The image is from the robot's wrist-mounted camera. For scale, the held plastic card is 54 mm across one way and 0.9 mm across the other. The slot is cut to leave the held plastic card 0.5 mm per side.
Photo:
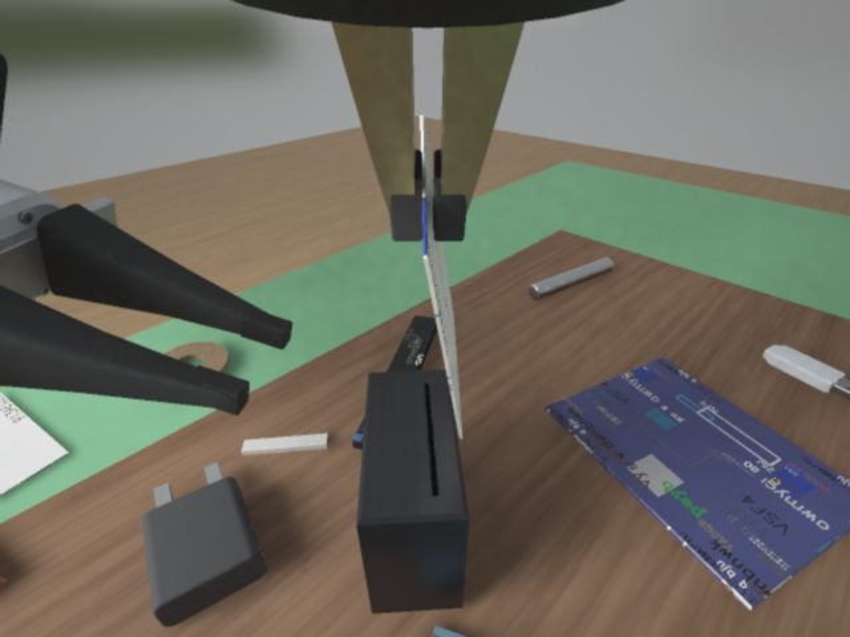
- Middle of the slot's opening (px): [430, 430]
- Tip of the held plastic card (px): [456, 371]
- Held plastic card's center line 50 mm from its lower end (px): [441, 281]
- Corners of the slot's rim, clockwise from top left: [424, 382], [429, 382], [438, 493], [433, 493]
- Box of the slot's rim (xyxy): [424, 382, 438, 493]
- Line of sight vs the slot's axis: 42°
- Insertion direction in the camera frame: [0.01, 0.82, 0.57]

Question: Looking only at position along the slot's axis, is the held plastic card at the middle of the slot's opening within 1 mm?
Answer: No
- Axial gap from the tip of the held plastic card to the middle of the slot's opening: 17 mm
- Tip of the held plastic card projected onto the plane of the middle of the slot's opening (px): [455, 404]

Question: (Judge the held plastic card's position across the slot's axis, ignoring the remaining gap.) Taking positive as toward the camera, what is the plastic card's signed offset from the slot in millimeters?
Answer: -14 mm

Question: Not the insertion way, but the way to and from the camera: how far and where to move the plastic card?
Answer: 14 mm closer to the camera

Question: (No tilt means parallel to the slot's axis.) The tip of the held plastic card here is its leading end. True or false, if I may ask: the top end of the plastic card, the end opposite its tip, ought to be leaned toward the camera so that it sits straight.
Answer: False

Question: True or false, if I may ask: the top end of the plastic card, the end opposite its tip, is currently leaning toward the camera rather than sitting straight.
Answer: True

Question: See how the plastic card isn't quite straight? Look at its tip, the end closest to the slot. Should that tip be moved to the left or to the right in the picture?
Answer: Left

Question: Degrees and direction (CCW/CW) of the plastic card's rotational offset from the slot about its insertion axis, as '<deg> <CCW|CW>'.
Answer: 3 CW

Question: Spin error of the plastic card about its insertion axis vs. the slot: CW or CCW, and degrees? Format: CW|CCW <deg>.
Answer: CW 3
